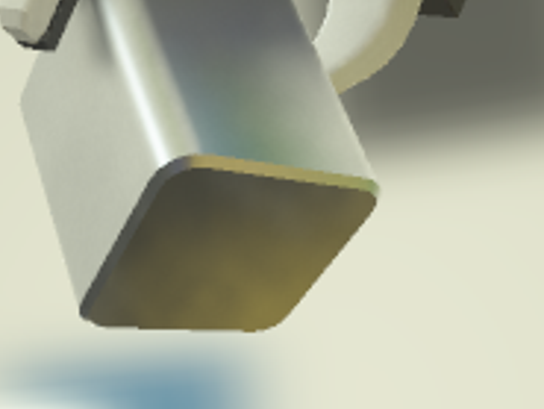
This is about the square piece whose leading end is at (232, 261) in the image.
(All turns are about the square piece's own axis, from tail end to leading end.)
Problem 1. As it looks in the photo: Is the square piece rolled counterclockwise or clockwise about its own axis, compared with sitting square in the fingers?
Counterclockwise
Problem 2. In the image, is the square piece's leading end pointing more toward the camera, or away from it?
Toward
